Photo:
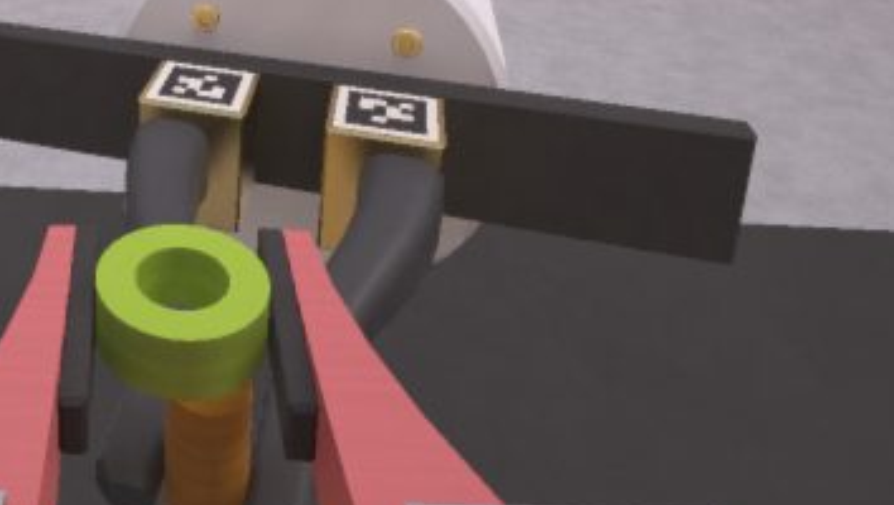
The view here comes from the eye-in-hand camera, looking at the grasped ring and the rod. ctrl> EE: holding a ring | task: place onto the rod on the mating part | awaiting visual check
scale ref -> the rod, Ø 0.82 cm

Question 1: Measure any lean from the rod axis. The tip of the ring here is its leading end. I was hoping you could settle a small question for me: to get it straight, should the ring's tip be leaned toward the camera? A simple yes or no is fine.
No
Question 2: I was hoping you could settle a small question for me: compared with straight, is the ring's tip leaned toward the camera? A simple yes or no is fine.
Yes
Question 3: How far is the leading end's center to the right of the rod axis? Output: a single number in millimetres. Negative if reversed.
-3
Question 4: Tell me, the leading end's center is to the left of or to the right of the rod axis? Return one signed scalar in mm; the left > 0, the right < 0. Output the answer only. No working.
3
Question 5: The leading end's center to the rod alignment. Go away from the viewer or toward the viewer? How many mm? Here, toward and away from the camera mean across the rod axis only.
away, 1 mm
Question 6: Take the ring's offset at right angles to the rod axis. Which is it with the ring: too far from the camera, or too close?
Too close to the camera, 1 mm.
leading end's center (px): x=180, y=336
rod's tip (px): x=209, y=374
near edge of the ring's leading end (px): x=177, y=403
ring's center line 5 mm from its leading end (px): x=181, y=290
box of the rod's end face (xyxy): [173, 347, 245, 403]
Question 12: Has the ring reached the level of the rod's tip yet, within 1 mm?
no
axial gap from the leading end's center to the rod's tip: 5 mm
